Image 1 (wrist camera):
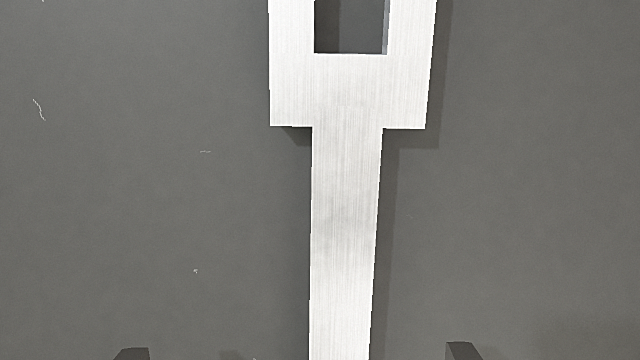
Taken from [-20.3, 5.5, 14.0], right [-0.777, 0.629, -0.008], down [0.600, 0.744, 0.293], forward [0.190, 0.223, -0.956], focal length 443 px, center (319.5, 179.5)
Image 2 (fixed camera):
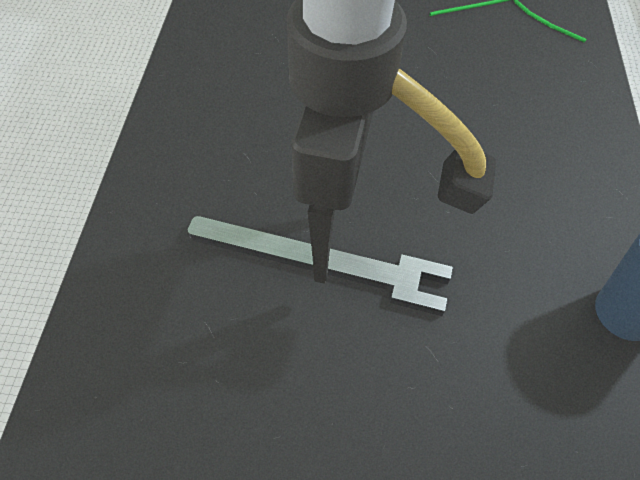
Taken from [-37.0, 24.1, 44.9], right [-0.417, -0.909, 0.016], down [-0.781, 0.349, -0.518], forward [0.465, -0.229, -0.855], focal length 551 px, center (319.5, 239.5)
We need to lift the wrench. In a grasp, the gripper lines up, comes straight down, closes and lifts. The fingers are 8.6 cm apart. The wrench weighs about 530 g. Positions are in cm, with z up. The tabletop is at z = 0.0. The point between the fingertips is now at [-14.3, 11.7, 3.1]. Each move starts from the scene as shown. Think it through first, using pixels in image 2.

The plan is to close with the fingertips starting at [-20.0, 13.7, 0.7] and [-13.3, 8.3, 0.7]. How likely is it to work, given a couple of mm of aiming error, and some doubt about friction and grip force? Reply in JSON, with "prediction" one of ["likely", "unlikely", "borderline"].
Open fingertips: [339, 308] and [359, 228]
Their height above the table: 0.7 cm
Way in: clear.
The fingers overlap it by 0.5 cm from their tips.
Width at the pads: 2.0 cm
Once gripped, the pads press on it head-on.
Weight: about 530 g
Center of mass: [327, 261], 2.2 cm horizontally from the middle of where it's gripped
The pads can hold that.
Answer: {"prediction": "likely"}

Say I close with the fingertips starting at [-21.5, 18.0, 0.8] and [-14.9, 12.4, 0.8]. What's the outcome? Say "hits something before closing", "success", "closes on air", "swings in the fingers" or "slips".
Open fingertips: [300, 341] and [327, 256]
Their height above the table: 0.8 cm
Way in: a finger hits the wrench at [325, 248].
Answer: hits something before closing

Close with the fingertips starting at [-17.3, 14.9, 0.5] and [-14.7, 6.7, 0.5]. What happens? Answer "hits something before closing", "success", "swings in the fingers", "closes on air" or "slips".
Open fingertips: [313, 288] and [380, 234]
Their height above the table: 0.5 cm
Way in: clear.
The fingers overlap it by 0.7 cm from their tips.
Width at the pads: 3.0 cm
Once gripped, the pads press on it about 30° from head-on.
Weight: about 530 g
Center of mass: [327, 261], 1.3 cm horizontally from the middle of where it's gripped
That's more twist than the pads can resist.
Answer: swings in the fingers

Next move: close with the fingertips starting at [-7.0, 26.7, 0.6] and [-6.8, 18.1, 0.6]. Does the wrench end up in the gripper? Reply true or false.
Open fingertips: [152, 244] and [238, 211]
Their height above the table: 0.6 cm
Way in: clear.
The fingers overlap it by 0.6 cm from their tips.
They meet a corner or a slope.
That's too steep for friction to hold.
Answer: false

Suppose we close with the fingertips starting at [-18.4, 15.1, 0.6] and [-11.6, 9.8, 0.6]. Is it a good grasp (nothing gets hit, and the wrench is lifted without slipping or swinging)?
Open fingertips: [317, 299] and [337, 219]
Their height above the table: 0.6 cm
Way in: clear.
The fingers overlap it by 0.6 cm from their tips.
Width at the pads: 2.0 cm
Once gripped, the pads press on it head-on.
Weight: about 530 g
Center of mass: [327, 261], 0.1 cm horizontally from the middle of where it's gripped
The pads can hold that.
Answer: Yes

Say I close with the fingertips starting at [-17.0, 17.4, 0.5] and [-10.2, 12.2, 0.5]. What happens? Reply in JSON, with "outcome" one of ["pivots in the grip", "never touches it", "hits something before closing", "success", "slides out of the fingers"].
Open fingertips: [286, 296] and [309, 217]
Their height above the table: 0.5 cm
Way in: clear.
The fingers overlap it by 0.7 cm from their tips.
Width at the pads: 2.0 cm
Once gripped, the pads press on it head-on.
Weight: about 530 g
Center of mass: [327, 261], 2.8 cm horizontally from the middle of where it's gripped
The pads can hold that.
Answer: {"outcome": "success"}

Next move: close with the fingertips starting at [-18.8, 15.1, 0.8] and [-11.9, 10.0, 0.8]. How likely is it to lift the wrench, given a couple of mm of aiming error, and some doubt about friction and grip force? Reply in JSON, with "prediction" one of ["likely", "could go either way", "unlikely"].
Open fingertips: [318, 302] and [337, 222]
Their height above the table: 0.8 cm
Way in: clear.
The fingers overlap it by 0.4 cm from their tips.
Width at the pads: 2.0 cm
Once gripped, the pads press on it head-on.
Weight: about 530 g
Center of mass: [327, 261], 0.1 cm horizontally from the middle of where it's gripped
The pads can hold that.
Answer: {"prediction": "likely"}
